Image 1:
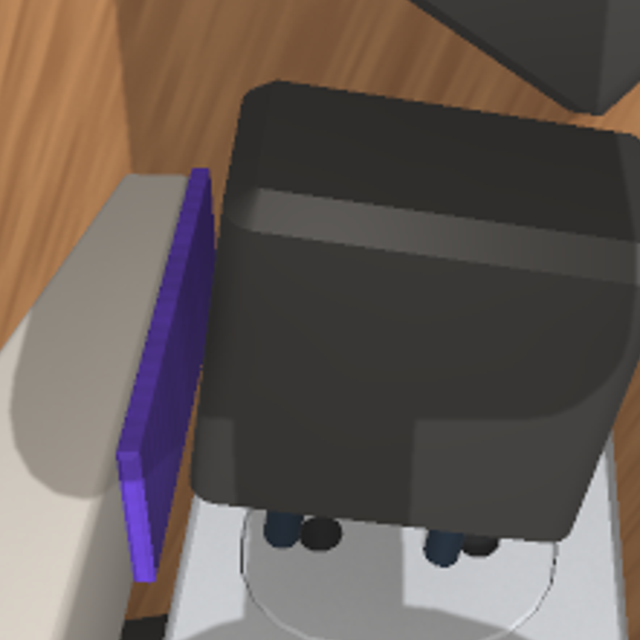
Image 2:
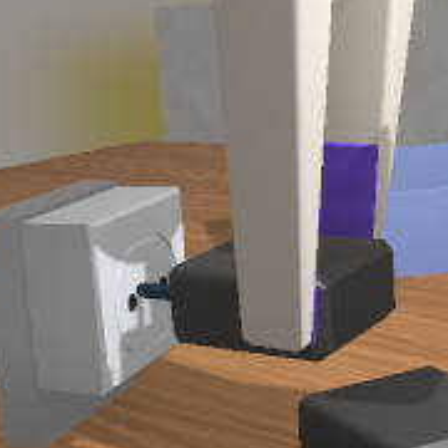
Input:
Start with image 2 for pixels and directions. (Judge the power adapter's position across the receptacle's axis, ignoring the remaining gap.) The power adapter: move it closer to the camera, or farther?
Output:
Closer
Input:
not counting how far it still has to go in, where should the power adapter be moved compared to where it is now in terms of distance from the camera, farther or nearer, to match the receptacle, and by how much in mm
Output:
nearer, 3.3 mm
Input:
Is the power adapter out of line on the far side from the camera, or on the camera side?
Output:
On the far side from the camera, 3.3 mm.
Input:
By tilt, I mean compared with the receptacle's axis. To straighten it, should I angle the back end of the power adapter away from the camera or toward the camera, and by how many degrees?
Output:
Away from the camera, 9.3 degrees
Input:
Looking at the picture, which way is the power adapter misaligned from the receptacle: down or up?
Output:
Up
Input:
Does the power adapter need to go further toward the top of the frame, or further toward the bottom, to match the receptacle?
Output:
Further toward the bottom
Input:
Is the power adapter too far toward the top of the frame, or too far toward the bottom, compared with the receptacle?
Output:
Too far toward the top
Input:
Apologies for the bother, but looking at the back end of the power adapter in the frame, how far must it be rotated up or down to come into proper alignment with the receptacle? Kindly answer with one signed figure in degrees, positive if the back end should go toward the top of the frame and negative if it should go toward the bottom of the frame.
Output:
+2.3°
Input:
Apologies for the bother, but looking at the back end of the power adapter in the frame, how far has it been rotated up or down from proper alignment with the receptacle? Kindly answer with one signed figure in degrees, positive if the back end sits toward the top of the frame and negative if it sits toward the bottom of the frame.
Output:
-2.3°
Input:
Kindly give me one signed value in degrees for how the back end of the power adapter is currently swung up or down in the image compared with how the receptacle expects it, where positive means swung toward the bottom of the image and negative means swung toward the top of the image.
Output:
+2.3°
